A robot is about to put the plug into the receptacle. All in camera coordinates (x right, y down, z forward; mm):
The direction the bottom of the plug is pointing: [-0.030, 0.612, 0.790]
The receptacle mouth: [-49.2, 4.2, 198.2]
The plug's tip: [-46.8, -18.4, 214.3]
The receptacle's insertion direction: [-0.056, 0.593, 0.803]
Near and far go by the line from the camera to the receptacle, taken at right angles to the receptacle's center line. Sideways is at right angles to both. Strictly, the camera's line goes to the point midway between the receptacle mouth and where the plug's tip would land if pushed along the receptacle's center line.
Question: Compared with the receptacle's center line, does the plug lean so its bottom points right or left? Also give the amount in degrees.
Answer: right, 1°
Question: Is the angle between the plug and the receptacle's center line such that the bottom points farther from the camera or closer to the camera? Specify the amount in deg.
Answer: closer, 2°
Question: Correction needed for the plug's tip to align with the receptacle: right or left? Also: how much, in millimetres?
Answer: left, 10.3 mm
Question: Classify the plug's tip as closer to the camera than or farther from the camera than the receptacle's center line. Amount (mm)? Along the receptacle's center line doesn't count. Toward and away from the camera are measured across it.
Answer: farther, 25.9 mm
